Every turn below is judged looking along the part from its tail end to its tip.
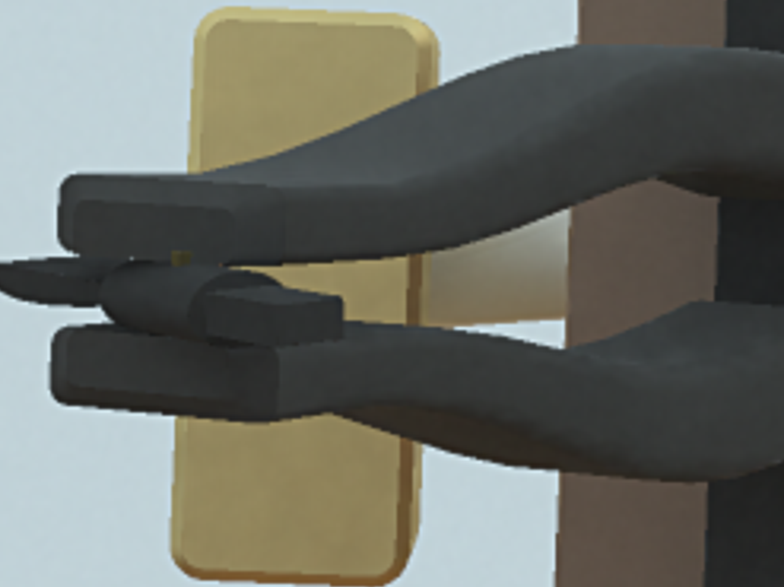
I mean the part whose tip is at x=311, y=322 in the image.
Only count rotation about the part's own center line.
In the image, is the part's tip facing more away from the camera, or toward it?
Toward
